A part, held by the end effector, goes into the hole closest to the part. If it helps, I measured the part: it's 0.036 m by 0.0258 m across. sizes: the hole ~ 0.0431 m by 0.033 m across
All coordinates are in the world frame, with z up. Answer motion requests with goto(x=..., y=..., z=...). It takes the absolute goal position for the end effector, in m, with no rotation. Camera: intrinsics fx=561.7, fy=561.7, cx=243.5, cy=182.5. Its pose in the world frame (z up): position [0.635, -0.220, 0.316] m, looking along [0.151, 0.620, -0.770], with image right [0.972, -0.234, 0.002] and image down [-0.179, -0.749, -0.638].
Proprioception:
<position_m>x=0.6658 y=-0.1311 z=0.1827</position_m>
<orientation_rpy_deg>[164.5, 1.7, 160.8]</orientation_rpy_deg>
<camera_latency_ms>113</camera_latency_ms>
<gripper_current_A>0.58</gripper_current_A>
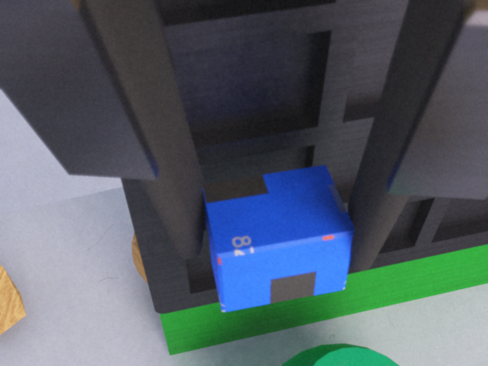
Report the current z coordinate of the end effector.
0.1827 m

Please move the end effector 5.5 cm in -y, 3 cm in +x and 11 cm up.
goto(x=0.6958, y=-0.1861, z=0.2927)

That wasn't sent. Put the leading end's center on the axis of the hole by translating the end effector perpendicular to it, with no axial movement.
goto(x=0.6624, y=-0.1311, z=0.1778)
